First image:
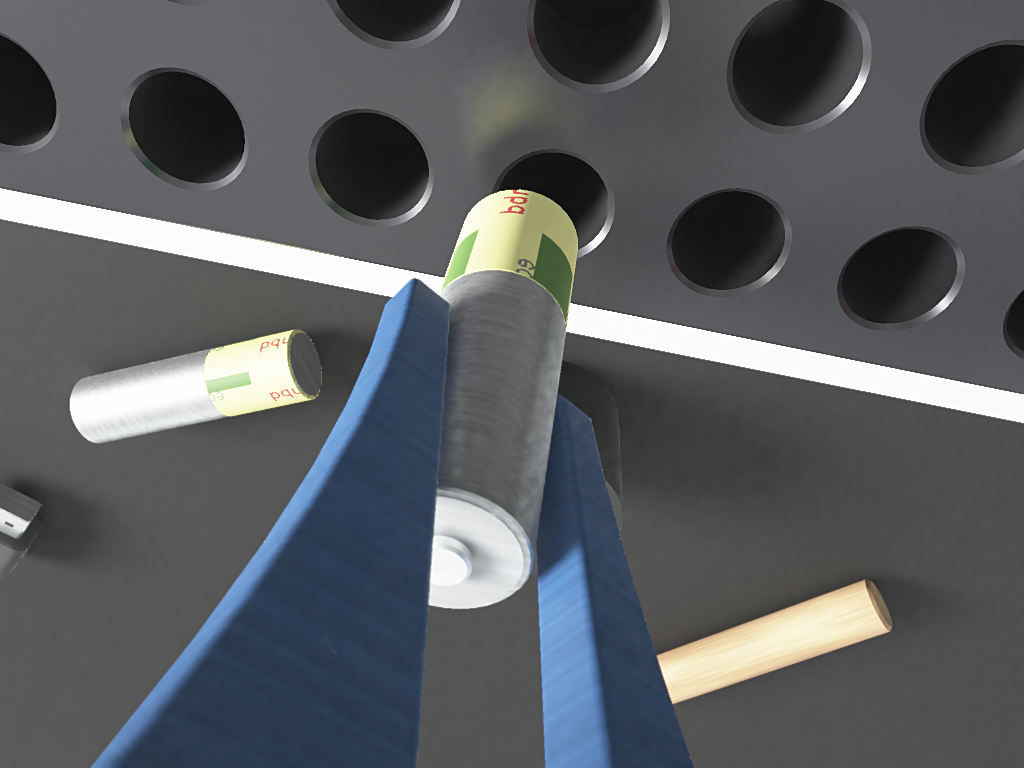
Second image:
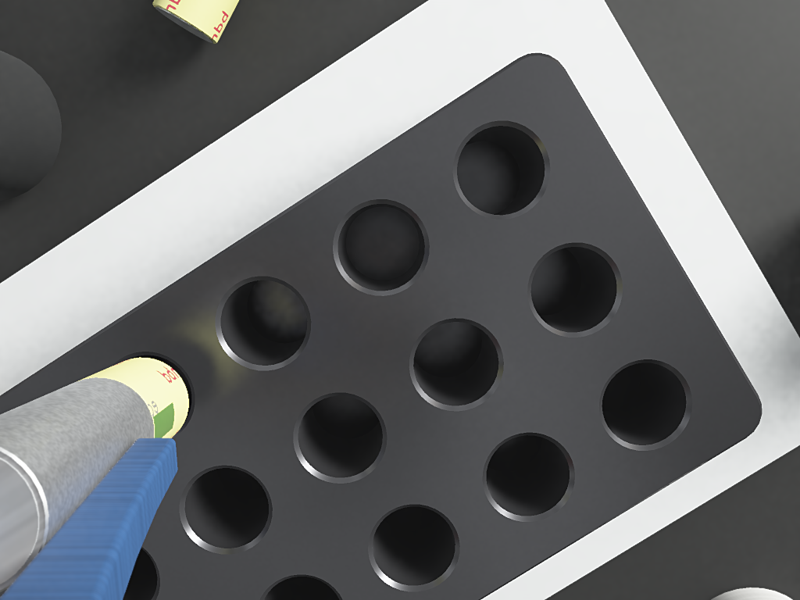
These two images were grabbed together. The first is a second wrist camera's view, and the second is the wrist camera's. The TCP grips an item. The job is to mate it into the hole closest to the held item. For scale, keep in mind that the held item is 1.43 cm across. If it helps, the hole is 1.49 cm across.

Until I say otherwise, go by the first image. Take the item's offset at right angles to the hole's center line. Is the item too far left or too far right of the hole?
left
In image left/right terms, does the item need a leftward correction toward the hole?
No
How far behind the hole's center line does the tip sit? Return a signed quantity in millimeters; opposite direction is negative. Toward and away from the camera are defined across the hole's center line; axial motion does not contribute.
-0.4
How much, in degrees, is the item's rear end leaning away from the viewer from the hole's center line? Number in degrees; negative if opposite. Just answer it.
1
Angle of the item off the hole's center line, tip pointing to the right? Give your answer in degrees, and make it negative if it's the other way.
4
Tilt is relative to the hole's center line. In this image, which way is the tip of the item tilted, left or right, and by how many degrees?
Right, 4 degrees
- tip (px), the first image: [519, 242]
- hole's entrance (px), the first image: [552, 208]
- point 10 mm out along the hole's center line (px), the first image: [549, 245]
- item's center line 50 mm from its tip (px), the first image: [442, 554]
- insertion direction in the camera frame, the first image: [0.07, -0.61, 0.79]
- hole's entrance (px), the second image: [147, 398]
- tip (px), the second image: [143, 402]
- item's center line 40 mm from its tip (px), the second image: [18, 484]
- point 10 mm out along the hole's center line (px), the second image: [125, 414]
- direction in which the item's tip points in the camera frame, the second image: [-0.05, -0.06, 1.00]
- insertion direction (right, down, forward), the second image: [-0.01, -0.11, 0.99]
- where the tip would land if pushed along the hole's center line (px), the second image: [164, 386]
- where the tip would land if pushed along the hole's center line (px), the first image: [524, 203]
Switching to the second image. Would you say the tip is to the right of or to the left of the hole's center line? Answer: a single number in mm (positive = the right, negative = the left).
3.1
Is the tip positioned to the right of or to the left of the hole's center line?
right
